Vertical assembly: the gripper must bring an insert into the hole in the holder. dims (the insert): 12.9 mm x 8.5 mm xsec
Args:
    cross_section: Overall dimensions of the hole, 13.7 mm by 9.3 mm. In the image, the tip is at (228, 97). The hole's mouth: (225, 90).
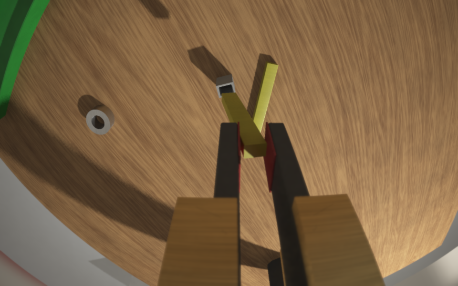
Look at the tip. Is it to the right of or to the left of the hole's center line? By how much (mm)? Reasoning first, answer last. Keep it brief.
Tip at (228, 97), hole at (225, 90)
Gap along the axis ≈ 34.2 mm
Pushed straight in, it lands at (228, 85)
Its miss has a component of 2.5 px to the right
Scale that way ≈ 0.99 px/mm
Offset = 2.5 / 0.99 = 2.5 mm
Answer: Right, 2.5 mm
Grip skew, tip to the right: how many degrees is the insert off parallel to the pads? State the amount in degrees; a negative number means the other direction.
-10
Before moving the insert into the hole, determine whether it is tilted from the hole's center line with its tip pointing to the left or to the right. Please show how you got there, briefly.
Tip at (228, 97)
50 mm back along its center line: (240, 121)
If it were straight, that would be at (230, 123)
The difference has a component of 10.6 px to the right
At about 1.46 px/mm, that's 10.6 / 1.46 = 7.3 mm
Its rear end leans asin(7.3 / 50) = 8° that way, so its tip points to the left
Answer: Left
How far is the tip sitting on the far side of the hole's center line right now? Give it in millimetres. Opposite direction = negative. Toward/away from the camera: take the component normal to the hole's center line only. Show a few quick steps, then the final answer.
Tip at (228, 97), hole at (225, 90)
Gap along the axis ≈ 34.2 mm
Pushed straight in, it lands at (228, 85)
Its miss has a component of 4.6 px nearer to the camera
Scale that way ≈ 0.93 px/mm
Offset = 4.6 / 0.93 = 4.9 mm
Answer: -4.9
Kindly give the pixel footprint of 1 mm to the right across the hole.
1.0
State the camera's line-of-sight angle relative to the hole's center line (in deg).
19 degrees
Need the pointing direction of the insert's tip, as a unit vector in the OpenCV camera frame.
[-0.17, -0.50, 0.85]
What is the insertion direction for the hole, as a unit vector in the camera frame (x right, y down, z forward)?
[-0.02, -0.53, 0.84]
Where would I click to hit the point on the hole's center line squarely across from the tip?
(226, 102)
